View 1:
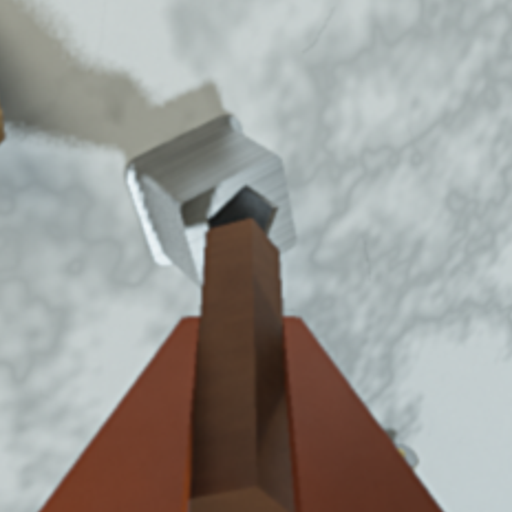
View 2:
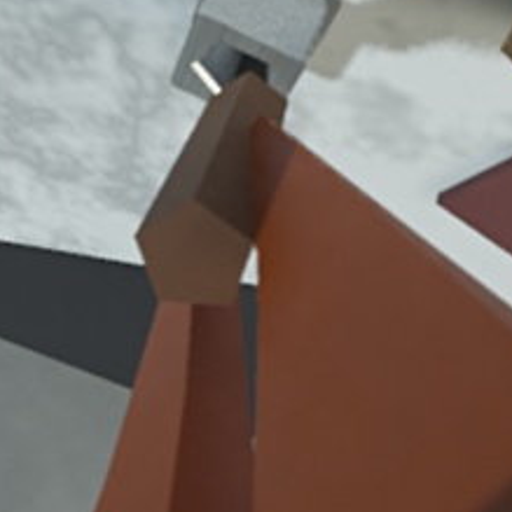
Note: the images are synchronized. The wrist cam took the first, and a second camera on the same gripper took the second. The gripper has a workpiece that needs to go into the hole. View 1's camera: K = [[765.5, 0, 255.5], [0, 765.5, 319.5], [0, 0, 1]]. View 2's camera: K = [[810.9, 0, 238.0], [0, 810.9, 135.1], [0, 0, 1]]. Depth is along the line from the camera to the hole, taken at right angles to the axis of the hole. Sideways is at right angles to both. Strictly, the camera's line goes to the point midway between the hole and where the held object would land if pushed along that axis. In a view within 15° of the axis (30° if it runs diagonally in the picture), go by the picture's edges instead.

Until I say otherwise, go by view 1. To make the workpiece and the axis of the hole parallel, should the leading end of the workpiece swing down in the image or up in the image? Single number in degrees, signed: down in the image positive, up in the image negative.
+29

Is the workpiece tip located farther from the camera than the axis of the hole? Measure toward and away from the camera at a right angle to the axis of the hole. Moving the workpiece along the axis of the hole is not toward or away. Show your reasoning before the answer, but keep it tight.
View 1: leading end at (238, 250), hole at (242, 226)
View 2: leading end at (249, 110), hole at (234, 74)
Let g be the gap along the axis, d the offset away from view 1's camera, and s the offset downward in view 1
s ≈ 3.8 mm
In view 1 it looks 2.0 mm out along the axis: 0.66 g + 0.75 d - 0.01 s = 2.0
In view 2 it looks 5.0 mm across the axis (right is positive): -0.87 d - 0.49 s = 5.0
Solving: g = 12.1 mm, d = -7.9 mm
Answer: no

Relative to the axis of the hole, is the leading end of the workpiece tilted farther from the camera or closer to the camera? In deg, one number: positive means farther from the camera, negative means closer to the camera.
+17

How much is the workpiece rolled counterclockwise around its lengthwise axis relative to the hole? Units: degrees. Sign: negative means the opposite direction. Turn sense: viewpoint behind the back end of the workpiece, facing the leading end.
-11
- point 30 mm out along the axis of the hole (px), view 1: (338, 299)
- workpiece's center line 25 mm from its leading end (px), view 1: (238, 353)
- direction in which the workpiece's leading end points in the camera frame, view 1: [-0.01, -0.68, 0.73]
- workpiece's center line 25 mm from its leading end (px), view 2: (229, 164)
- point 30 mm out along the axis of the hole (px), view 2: (176, 200)
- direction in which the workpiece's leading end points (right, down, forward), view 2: [0.13, -0.34, 0.93]
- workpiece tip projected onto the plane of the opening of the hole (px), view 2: (269, 63)
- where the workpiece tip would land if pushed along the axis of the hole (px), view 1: (204, 223)
